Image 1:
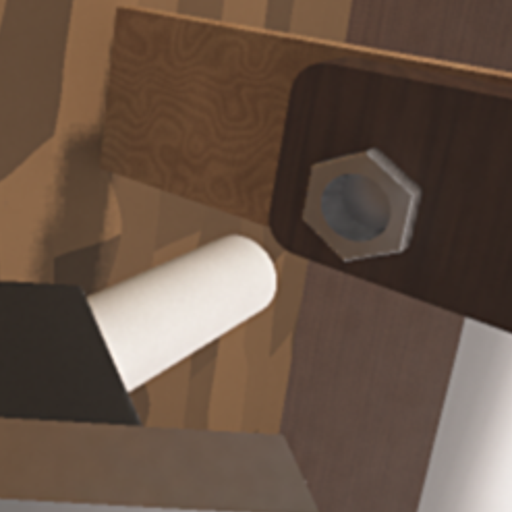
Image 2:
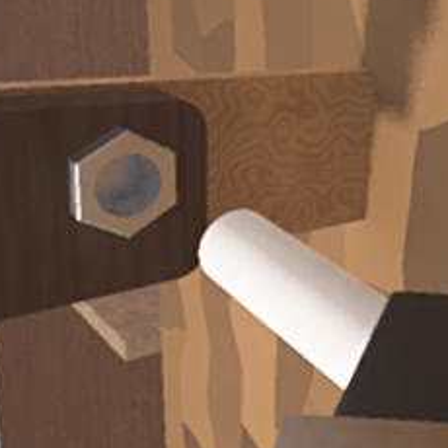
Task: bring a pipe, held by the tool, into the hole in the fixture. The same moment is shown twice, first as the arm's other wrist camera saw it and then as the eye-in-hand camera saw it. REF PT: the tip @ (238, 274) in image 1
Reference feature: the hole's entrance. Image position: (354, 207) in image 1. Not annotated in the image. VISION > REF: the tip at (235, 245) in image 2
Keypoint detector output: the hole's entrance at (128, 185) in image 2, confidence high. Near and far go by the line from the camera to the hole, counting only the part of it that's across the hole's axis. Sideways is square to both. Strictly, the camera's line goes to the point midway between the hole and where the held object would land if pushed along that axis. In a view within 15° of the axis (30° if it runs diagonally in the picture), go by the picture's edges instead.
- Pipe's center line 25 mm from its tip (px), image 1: (183, 303)
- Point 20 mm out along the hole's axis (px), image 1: (328, 223)
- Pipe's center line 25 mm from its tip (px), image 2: (287, 283)
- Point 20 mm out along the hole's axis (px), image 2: (154, 203)
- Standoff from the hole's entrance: 6.63 cm
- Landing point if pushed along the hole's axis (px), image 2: (136, 176)
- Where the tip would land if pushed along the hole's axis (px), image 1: (345, 212)
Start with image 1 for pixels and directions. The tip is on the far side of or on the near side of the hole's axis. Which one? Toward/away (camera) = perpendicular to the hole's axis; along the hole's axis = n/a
Far side
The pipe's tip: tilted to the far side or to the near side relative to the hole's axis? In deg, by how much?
1° to the far side
